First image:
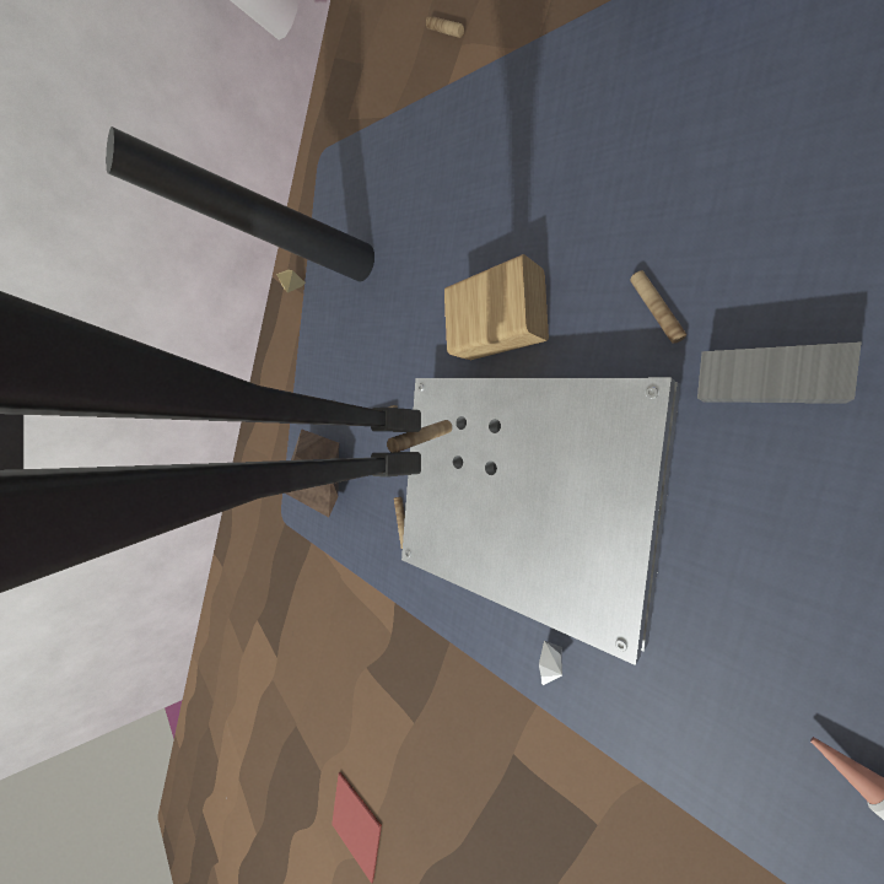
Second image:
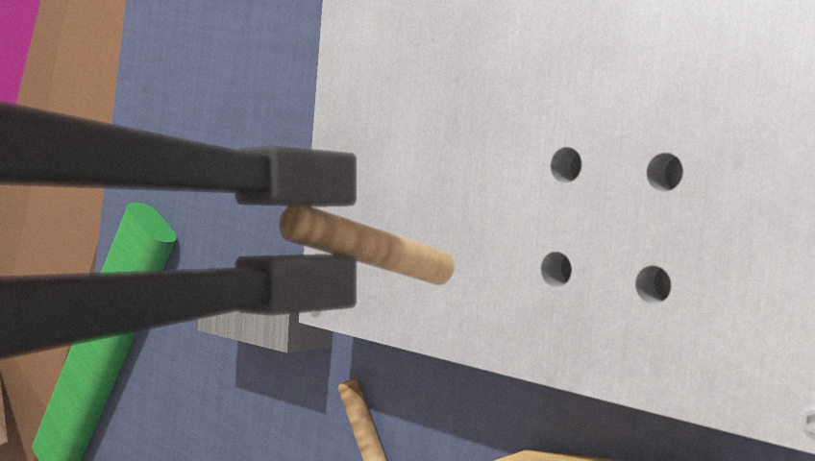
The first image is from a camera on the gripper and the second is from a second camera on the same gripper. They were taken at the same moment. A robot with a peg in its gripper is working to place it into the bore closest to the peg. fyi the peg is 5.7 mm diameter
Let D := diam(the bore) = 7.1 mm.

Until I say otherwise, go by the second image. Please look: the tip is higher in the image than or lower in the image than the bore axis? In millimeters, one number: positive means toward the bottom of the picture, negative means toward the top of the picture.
-1.2

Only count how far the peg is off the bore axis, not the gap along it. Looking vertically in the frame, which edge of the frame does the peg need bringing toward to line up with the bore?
The bottom edge

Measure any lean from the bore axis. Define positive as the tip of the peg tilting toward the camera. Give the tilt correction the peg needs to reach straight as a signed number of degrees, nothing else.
-2

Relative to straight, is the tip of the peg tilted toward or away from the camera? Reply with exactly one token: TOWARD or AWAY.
TOWARD

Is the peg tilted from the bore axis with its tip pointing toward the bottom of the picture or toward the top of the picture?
down
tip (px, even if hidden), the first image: (447, 426)
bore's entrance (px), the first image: (494, 426)
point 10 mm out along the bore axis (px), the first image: (482, 425)
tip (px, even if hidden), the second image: (443, 269)
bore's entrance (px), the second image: (556, 269)
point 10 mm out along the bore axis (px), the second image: (528, 271)
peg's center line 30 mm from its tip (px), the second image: (309, 226)
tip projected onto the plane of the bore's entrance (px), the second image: (556, 263)
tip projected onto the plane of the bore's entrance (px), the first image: (494, 428)
